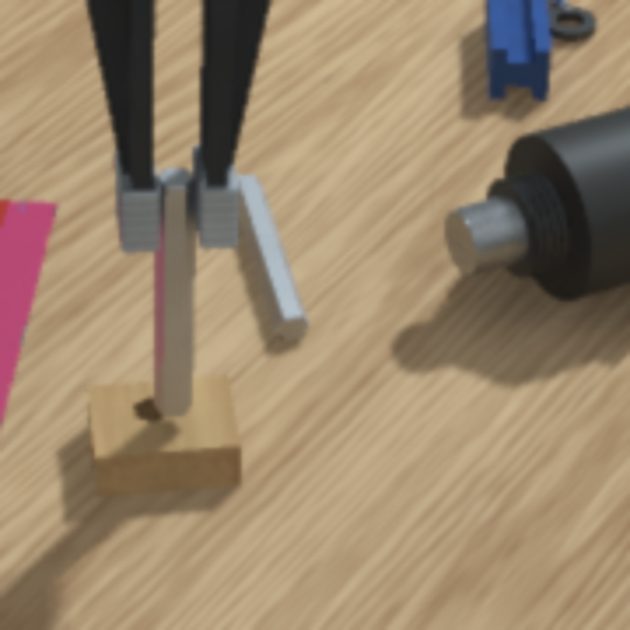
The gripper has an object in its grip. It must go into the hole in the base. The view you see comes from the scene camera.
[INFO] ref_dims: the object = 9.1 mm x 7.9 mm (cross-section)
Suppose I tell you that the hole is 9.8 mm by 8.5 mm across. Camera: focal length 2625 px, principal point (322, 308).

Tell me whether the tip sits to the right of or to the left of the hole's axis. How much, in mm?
5.0 mm right

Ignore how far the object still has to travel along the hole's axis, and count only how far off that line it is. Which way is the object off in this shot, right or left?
It's off to the right.

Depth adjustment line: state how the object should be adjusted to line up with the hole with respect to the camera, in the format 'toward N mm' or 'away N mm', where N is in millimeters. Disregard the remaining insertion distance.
away 4.6 mm

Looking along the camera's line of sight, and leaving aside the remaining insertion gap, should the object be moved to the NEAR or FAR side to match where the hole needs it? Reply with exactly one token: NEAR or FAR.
FAR

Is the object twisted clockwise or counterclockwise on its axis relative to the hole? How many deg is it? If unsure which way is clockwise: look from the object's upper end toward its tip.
Hard to tell from this view: somewhere between 18° counterclockwise and 52° counterclockwise. A closer look or another angle would help.

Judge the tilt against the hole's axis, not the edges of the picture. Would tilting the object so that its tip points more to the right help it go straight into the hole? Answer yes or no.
yes

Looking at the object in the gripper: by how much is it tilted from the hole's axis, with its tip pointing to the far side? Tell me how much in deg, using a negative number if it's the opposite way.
-1
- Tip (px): (173, 407)
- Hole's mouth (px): (151, 409)
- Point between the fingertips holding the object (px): (175, 227)
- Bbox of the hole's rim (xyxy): [133, 397, 170, 422]
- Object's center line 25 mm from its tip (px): (174, 321)
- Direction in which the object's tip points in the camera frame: [-0.04, 0.80, 0.59]
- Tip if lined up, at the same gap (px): (151, 395)
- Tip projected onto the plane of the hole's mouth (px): (173, 421)
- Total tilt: 2°
